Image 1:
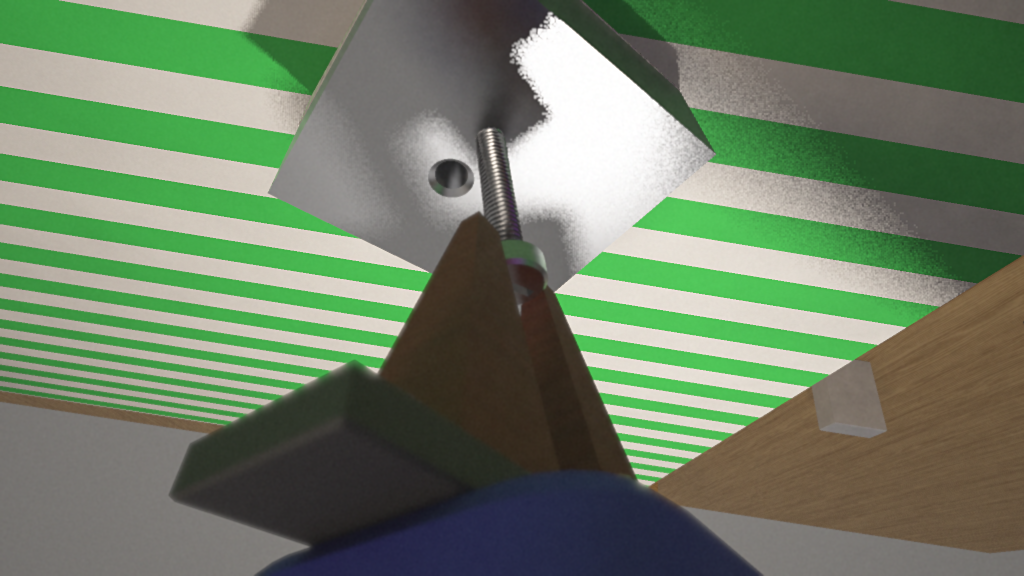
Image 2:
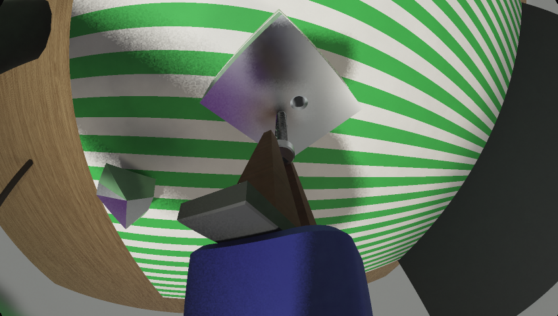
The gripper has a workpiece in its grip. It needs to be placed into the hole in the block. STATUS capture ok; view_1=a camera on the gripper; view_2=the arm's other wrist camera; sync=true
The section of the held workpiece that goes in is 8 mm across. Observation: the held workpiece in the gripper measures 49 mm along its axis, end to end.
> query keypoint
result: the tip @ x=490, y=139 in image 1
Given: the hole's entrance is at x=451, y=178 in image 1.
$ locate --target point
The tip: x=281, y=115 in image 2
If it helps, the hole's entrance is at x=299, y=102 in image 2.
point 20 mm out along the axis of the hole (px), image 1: x=448, y=225
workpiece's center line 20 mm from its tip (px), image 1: x=497, y=191
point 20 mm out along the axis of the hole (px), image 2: x=302, y=118
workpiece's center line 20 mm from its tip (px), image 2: x=281, y=129
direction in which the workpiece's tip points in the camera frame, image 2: [0.01, -0.64, 0.77]
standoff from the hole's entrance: 0.6 mm
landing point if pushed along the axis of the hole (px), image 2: x=281, y=115
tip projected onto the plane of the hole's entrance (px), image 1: x=490, y=138
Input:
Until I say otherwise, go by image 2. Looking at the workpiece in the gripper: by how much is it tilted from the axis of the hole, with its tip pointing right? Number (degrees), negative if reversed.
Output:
2
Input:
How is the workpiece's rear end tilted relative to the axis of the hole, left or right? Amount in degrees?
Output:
2° left
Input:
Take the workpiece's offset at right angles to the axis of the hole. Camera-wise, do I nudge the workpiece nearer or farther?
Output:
nearer
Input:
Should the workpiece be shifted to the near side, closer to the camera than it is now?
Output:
Yes
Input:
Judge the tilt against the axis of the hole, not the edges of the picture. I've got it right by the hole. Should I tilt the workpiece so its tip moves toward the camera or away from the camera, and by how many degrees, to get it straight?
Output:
Tip toward the camera, 7°
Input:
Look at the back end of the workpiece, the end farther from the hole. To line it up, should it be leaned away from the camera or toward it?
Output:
Away
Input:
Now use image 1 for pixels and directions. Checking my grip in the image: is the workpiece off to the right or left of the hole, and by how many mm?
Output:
Right, 10.1 mm
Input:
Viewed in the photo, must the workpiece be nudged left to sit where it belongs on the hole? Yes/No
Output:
Yes
